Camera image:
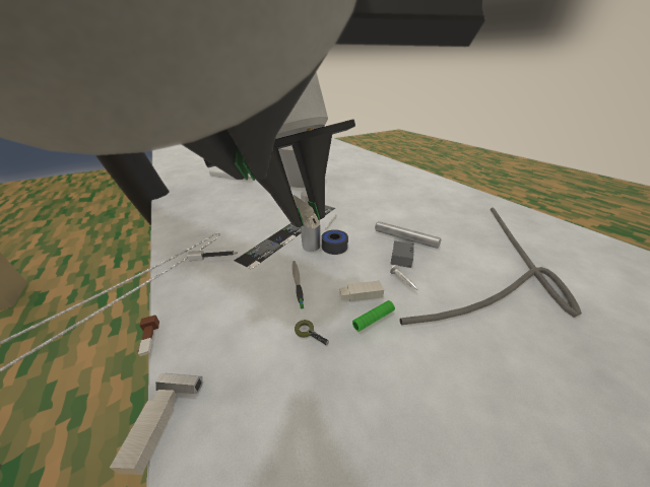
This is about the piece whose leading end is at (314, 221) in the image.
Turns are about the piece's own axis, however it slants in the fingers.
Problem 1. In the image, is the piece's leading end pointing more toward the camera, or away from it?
Toward
